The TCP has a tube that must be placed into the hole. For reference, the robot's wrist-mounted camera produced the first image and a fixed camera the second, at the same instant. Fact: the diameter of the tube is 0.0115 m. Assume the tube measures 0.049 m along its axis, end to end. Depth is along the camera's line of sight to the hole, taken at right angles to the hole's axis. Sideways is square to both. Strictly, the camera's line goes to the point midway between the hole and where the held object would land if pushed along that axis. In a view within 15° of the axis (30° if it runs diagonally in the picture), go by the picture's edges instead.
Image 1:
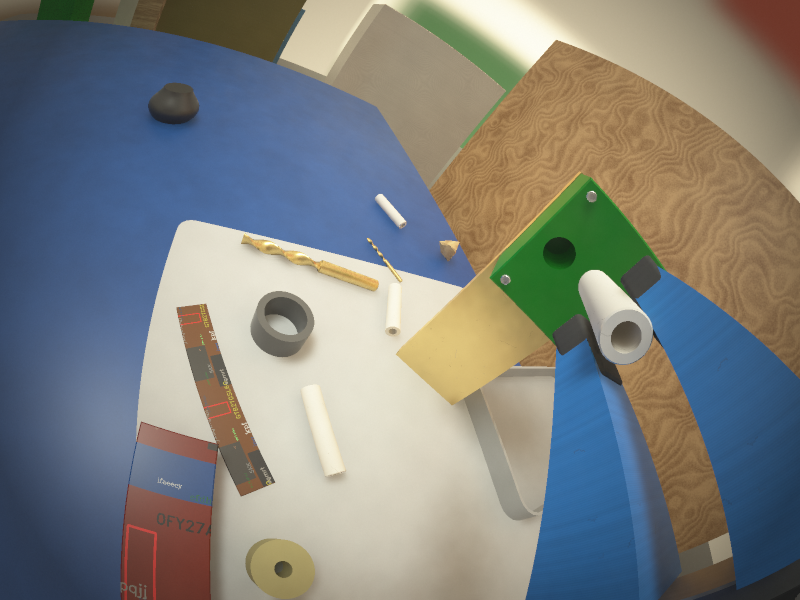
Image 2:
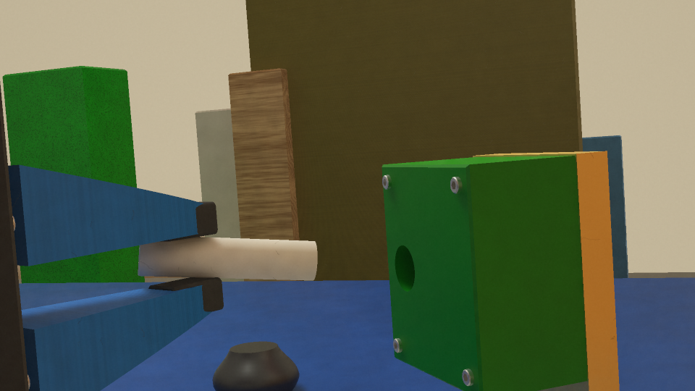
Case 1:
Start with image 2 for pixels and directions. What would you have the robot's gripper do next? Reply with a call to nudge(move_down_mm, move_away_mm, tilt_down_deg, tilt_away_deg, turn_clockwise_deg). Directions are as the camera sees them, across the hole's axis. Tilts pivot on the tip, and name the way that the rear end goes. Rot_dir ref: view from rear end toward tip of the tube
nudge(5.6, 9.8, 9, -7, 0)
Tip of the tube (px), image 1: x=594, y=287
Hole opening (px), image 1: x=559, y=253
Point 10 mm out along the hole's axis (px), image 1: x=560, y=260
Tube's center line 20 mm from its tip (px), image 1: x=603, y=301
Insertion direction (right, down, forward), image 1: [0.41, -0.41, 0.81]
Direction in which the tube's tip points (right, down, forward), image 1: [0.44, -0.22, 0.87]
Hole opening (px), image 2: x=404, y=268
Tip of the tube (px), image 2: x=313, y=260
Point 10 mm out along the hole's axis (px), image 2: x=375, y=272
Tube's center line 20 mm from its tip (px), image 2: x=244, y=258
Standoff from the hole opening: 32.8 mm
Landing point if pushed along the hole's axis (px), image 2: x=415, y=248
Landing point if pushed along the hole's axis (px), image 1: x=584, y=257
